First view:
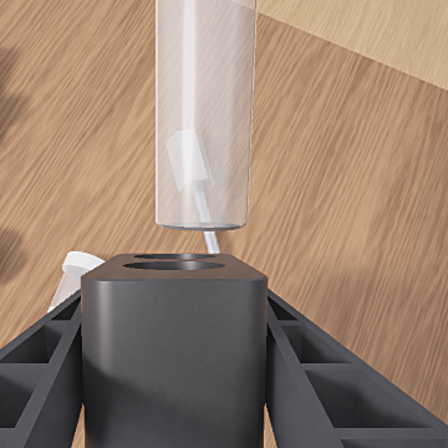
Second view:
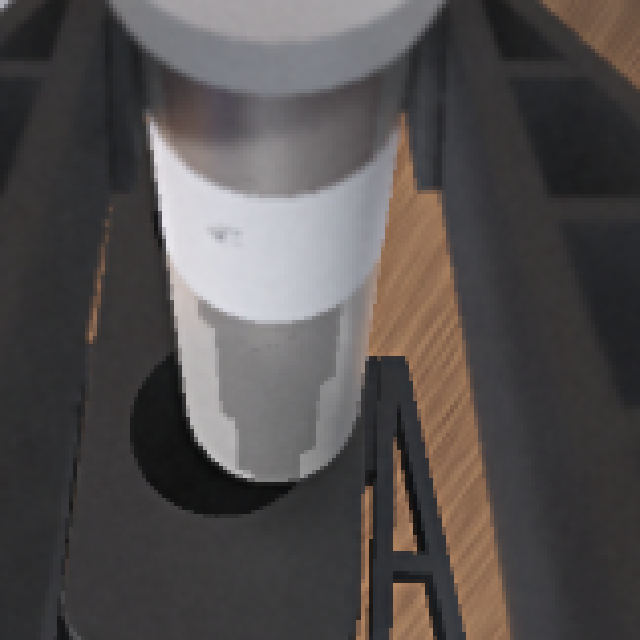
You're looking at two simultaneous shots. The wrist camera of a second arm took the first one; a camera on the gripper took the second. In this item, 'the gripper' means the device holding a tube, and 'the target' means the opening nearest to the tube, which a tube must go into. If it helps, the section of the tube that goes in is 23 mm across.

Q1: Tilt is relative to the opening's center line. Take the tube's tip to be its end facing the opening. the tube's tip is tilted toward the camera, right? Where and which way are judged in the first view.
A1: no
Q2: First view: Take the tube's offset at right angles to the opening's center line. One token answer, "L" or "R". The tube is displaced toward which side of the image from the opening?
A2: R
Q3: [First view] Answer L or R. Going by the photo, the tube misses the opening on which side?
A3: R
